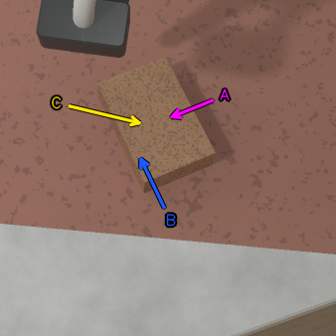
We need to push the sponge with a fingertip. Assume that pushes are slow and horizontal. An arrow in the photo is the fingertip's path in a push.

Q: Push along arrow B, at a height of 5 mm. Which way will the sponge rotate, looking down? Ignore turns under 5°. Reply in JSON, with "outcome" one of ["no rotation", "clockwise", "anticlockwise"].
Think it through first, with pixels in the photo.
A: The push goes from (164, 207) to (141, 159).
In the photo, it goes mostly up.
The center of mass is at (154, 124).
The push's line passes left of the center of mass.
Pushing up, left of the center of mass, turns it clockwise.
Answer: {"outcome": "clockwise"}
